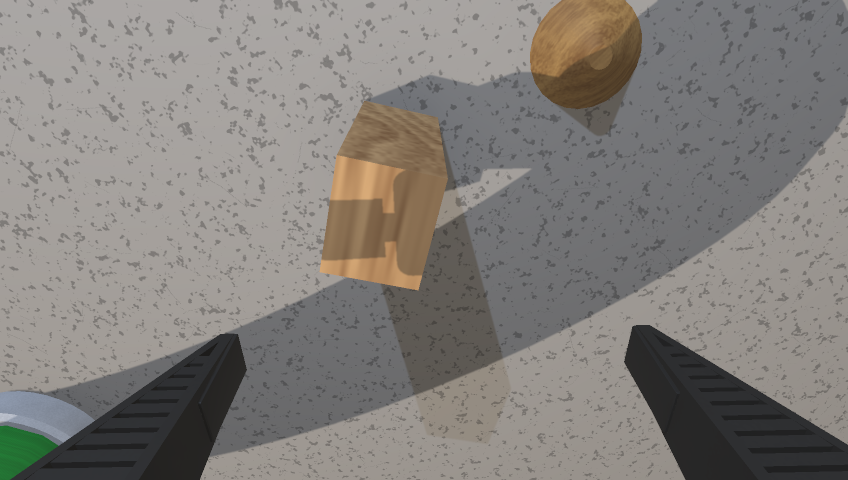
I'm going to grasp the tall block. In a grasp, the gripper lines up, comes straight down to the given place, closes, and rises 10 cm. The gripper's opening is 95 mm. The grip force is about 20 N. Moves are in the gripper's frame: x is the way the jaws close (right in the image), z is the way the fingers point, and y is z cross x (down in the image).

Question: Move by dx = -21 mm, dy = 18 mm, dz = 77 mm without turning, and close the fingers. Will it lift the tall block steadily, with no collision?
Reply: No.

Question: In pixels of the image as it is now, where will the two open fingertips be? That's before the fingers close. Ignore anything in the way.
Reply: [261, 259] and [493, 254]

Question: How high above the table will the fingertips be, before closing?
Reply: 50 mm

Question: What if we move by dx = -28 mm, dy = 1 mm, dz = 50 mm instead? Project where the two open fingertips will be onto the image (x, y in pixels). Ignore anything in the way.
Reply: [210, 257] and [487, 252]

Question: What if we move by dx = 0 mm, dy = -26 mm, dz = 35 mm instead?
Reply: [265, 199] and [596, 192]

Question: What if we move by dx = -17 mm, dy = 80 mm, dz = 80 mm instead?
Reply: [295, 370] and [494, 366]

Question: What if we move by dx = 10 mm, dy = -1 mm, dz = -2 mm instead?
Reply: [282, 351] and [673, 343]
